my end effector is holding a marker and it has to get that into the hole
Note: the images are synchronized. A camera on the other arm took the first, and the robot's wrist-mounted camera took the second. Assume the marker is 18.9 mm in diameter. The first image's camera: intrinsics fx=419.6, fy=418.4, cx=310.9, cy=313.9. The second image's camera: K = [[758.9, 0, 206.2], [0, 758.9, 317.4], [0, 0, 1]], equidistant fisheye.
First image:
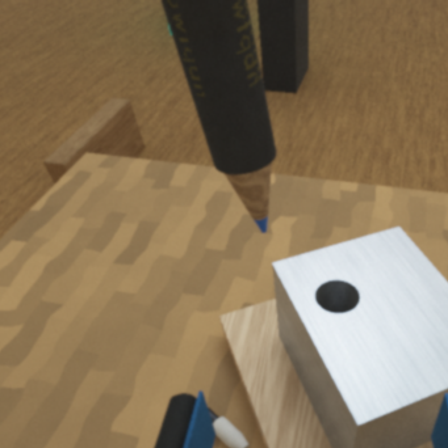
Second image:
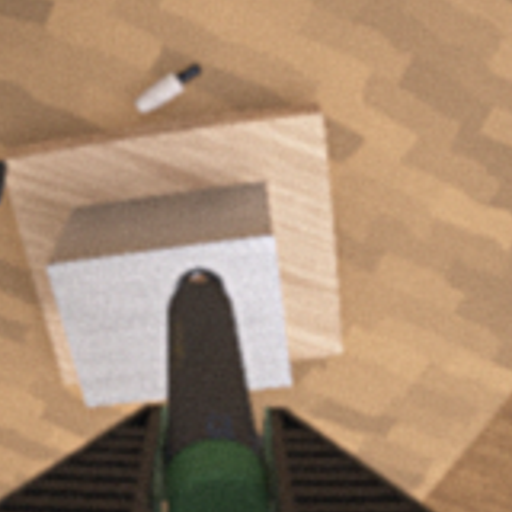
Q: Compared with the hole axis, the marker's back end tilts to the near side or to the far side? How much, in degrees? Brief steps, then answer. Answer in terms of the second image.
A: Leading end at [197, 275]
50 mm back along its center line: [203, 347]
If it were straight, that would be at [191, 366]
The difference has a component of 19.3 px to the near side
At about 3.25 px/mm, that's 19.3 / 3.25 = 5.9 mm
Its back end leans asin(5.9 / 50) = 7° that way, so its leading end points to the far side
Answer: 7 deg to the near side

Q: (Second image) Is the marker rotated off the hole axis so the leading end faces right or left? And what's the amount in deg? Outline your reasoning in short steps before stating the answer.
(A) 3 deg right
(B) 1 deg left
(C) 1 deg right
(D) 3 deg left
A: Leading end at [197, 275]
50 mm back along its center line: [203, 347]
If it were straight, that would be at [191, 366]
The difference has a component of 11.2 px right
At about 3.93 px/mm, that's 11.2 / 3.93 = 2.8 mm
Its back end leans asin(2.8 / 50) = 3° that way, so its leading end points left
Answer: D

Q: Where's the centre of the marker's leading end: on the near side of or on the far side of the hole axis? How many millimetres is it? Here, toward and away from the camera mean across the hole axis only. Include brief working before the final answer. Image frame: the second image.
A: The second image: leading end at [197, 275], hole at [200, 290]
The first image: leading end at [264, 231], hole at [337, 296]
Let g be the gap along the axis, d the offset away from the second image's camera, and s the offset to the right in the second image
s ≈ -1.4 mm
In the second image it looks -4.8 mm out along the axis: 0.49 g + 0.87 d = -4.8
In the first image it looks 20.3 mm out along the axis: 0.67 g + 0.22 d + 0.71 s = 20.3
Solving: g = 41.2 mm, d = -28.7 mm
Answer: 28.7 mm to the near side
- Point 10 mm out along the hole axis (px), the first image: [338, 280]
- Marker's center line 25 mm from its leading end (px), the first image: [247, 164]
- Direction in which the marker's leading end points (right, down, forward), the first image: [0.12, 0.65, 0.75]
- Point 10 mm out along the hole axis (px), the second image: [199, 304]
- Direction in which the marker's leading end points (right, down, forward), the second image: [-0.04, -0.42, 0.91]
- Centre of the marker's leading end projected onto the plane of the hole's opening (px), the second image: [200, 221]
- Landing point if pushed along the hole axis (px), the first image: [272, 308]

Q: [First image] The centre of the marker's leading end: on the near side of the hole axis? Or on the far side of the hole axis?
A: Near side
